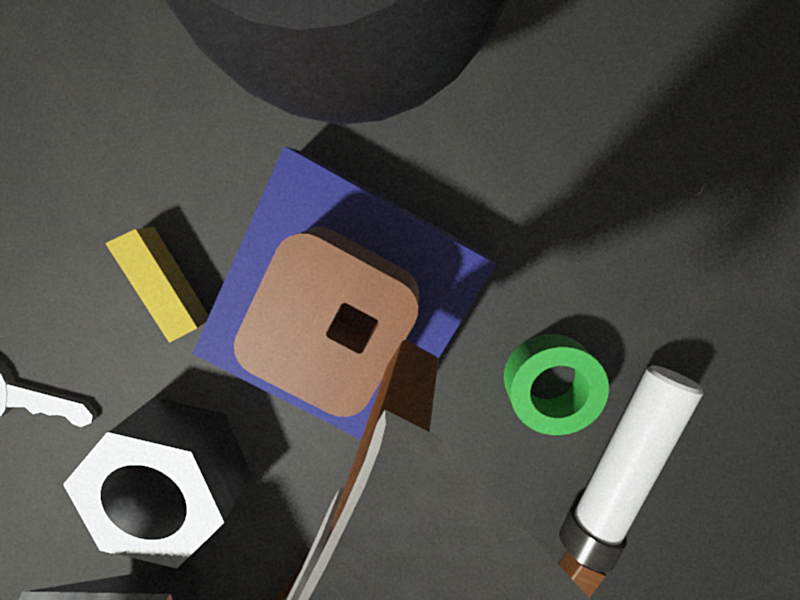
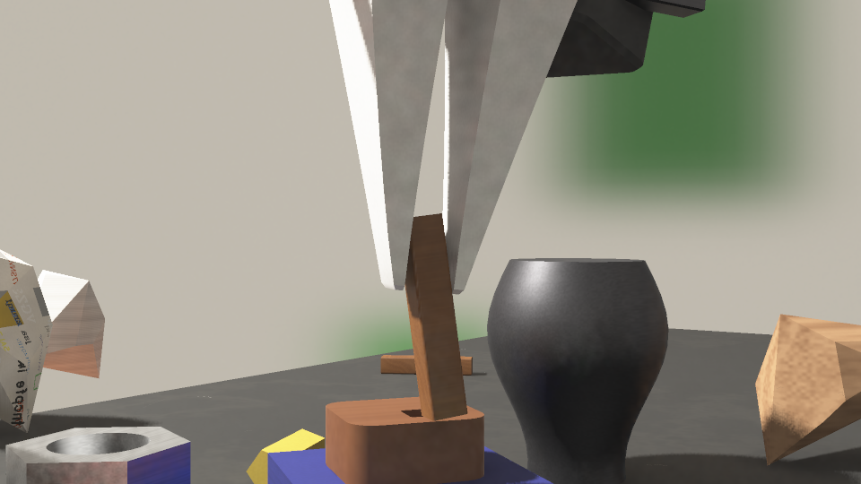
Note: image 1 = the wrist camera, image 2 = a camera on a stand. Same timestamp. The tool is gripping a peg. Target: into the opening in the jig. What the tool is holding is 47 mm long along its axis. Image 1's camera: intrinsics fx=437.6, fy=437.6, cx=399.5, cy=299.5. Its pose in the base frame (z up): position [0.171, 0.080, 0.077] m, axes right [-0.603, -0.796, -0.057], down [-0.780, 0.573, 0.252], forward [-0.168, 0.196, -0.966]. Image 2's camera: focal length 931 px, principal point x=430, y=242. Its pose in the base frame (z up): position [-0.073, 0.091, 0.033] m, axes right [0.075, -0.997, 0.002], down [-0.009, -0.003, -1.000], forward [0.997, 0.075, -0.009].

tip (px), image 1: x=411, y=364
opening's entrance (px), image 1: x=352, y=328
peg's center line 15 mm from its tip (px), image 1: x=402, y=403
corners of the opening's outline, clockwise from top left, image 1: x=342, y=300, x=380, y=321, x=361, y=355, x=324, y=336
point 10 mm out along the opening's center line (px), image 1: x=343, y=344
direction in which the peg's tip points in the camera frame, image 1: [0.14, -0.35, 0.93]
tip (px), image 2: x=444, y=414
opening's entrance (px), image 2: x=422, y=412
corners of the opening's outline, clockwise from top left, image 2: x=399, y=410, x=433, y=408, x=446, y=414, x=411, y=417
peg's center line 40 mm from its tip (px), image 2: x=422, y=244
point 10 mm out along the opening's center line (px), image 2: x=422, y=372
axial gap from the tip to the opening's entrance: 2.3 mm
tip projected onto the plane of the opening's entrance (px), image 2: x=444, y=424
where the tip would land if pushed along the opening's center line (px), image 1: x=412, y=359
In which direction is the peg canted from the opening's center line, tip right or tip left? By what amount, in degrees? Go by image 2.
right, 7 deg
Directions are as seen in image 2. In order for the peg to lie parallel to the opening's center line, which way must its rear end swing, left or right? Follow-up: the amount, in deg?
right, 7 deg
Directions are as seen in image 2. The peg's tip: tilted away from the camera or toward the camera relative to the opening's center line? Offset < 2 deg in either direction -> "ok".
ok
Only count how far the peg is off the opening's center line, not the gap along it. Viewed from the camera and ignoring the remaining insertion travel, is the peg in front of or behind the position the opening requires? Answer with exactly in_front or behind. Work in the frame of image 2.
in_front
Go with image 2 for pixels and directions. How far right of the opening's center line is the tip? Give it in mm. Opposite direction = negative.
5.2
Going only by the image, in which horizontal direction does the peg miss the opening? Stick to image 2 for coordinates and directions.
Rightward
